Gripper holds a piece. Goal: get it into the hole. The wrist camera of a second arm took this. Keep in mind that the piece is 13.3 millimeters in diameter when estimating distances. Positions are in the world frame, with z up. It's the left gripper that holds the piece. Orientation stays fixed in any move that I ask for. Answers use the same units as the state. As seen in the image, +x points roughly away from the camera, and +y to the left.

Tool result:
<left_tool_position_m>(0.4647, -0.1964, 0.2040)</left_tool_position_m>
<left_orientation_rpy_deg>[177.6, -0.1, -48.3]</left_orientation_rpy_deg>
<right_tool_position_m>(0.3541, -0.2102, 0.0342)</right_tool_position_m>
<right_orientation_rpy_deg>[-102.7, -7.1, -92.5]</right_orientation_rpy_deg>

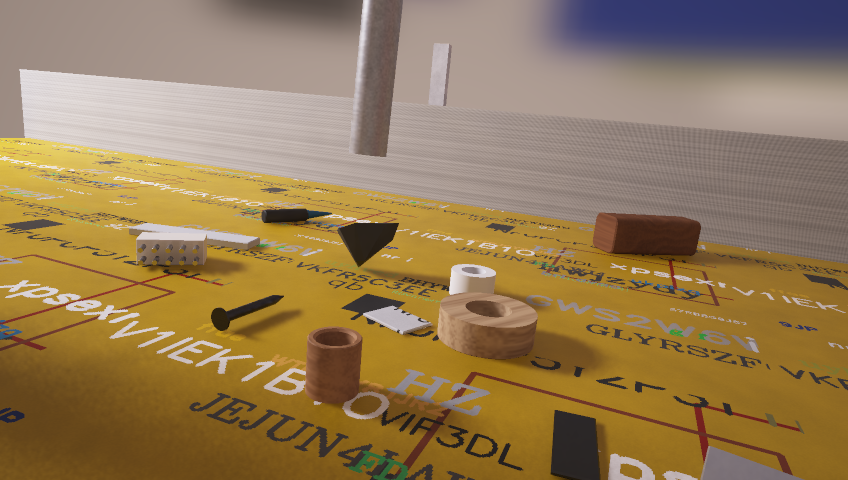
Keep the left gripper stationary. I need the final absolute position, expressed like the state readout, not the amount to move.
(0.4647, -0.1964, 0.2040)
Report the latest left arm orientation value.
[177.6, -0.1, -48.3]
